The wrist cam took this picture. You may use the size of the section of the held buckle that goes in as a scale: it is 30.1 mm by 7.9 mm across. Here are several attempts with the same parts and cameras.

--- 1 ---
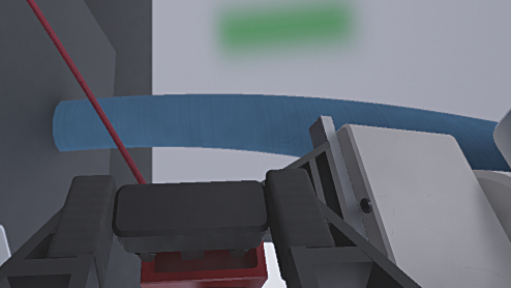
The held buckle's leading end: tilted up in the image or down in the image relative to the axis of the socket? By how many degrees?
0.3° down
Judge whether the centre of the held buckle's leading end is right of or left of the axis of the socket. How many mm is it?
3.1 mm left
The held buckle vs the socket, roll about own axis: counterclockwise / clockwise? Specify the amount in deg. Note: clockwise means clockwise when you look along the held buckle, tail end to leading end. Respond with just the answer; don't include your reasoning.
0.3° clockwise
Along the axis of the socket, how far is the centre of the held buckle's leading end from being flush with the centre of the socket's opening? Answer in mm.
Can't tell exactly when looking along the axis: probably 3 to 16 mm. A side view would settle it.

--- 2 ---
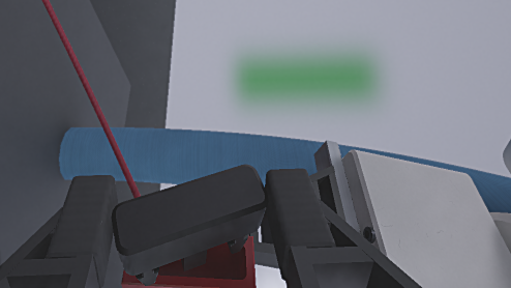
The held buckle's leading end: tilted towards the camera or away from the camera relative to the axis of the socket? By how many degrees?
2.0° away
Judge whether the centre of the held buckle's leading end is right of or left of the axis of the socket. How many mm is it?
0.1 mm right
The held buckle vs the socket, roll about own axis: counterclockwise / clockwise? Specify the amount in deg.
21.1° counterclockwise
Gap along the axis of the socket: 3.2 mm

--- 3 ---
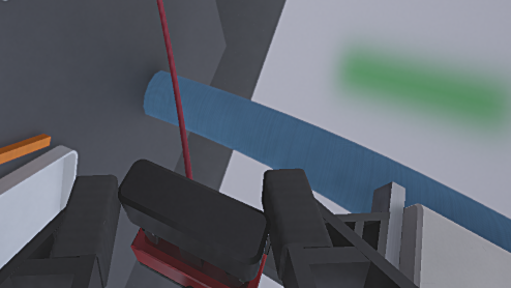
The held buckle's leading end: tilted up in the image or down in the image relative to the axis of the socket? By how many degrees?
1.7° down
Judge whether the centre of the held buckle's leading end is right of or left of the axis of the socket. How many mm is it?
0.0 mm
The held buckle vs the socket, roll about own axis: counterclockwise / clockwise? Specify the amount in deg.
0.5° clockwise
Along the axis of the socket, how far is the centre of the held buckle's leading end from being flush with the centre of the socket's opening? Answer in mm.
Can't tell exactly when looking along the axis: probably 0 to 11 mm. A side view would settle it.

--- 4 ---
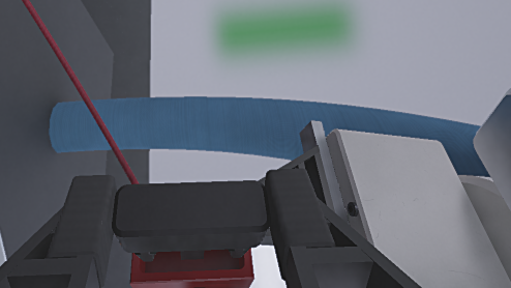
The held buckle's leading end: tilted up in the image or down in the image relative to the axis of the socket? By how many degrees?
0.1° up
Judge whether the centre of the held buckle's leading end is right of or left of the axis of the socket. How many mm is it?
0.1 mm right
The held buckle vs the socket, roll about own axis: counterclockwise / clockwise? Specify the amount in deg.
0.0°
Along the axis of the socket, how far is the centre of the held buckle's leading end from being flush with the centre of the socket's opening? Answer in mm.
Can't tell exactly when looking along the axis: probably 6 to 20 mm. A side view would settle it.
